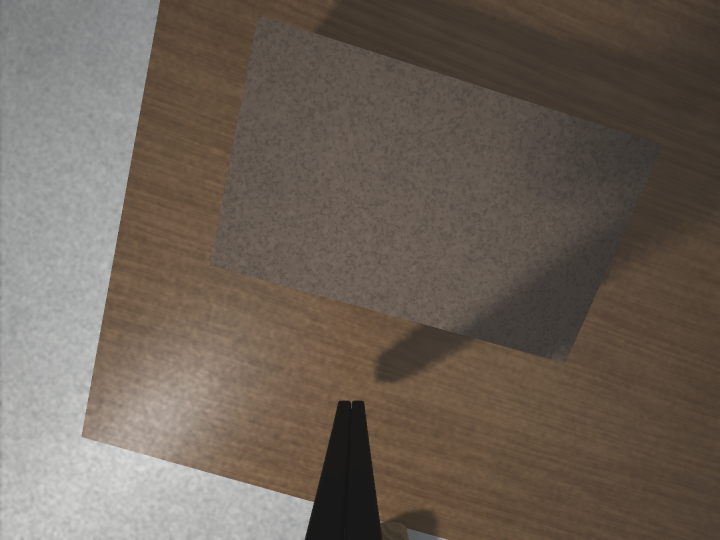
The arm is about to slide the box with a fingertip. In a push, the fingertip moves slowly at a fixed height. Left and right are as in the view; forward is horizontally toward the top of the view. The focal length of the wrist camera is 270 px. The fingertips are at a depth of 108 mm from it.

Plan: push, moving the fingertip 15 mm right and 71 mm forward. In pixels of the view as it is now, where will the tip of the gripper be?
[391, 232]

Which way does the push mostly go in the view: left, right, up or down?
up

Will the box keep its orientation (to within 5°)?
No.

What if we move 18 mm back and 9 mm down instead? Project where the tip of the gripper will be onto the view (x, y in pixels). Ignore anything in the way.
[352, 435]

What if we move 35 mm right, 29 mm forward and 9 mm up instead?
[451, 356]
